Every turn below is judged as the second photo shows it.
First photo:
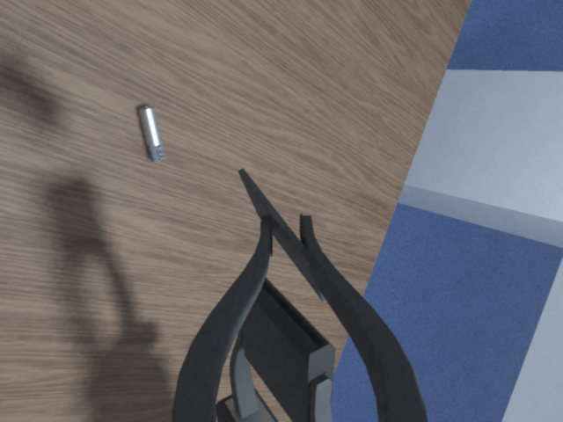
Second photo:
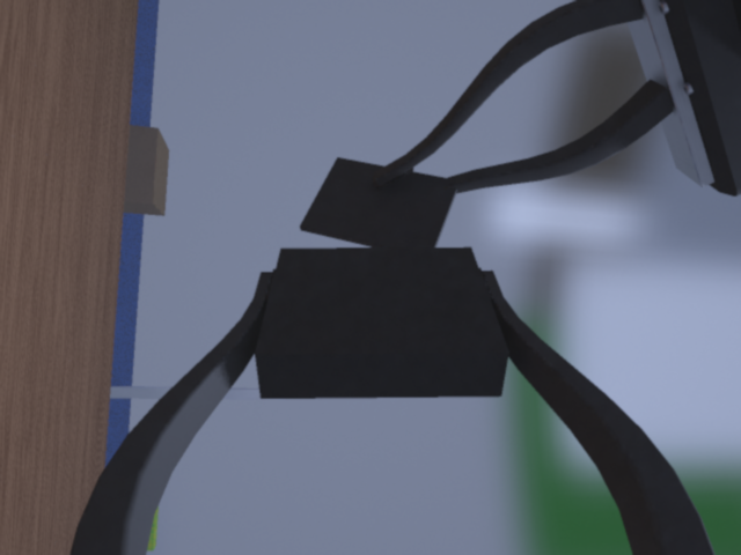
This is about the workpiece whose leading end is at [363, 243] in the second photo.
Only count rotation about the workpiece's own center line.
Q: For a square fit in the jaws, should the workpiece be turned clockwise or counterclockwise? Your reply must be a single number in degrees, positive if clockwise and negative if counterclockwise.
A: -32.4
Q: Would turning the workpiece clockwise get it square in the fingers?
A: No
